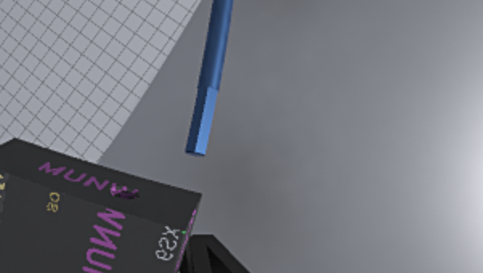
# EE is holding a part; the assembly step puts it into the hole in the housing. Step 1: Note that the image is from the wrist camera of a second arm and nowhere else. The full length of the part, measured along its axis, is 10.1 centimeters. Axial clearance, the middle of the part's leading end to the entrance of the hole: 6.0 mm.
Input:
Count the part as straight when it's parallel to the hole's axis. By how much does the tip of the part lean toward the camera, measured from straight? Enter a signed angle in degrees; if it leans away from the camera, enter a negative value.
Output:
27°
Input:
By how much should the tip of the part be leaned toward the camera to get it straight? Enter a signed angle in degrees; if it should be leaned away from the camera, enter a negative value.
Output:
-27°
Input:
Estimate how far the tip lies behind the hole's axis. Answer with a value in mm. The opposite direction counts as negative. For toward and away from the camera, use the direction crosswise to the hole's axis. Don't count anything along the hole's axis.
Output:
5.0
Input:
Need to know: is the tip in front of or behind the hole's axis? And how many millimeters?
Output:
Behind, 5.0 mm
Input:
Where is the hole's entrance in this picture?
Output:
(124, 192)
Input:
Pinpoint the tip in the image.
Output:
(194, 154)
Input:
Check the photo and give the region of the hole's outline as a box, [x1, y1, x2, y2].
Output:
[112, 187, 136, 198]
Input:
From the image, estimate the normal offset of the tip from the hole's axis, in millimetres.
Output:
9.7 mm
